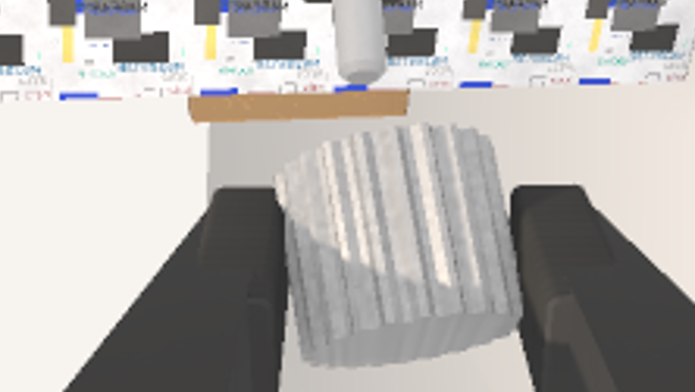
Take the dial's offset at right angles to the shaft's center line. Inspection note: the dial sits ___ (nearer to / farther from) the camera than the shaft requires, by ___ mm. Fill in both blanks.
Nearer to, 2 mm
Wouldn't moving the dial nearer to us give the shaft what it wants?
No
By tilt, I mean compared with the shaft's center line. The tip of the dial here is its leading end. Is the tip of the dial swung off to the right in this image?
No.
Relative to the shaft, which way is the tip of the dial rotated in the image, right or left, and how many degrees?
Left, 5 degrees
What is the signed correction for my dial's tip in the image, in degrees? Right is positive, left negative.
5°
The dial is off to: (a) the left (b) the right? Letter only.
b
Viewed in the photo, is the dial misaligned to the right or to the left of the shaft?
Right
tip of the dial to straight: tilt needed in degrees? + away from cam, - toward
+4°
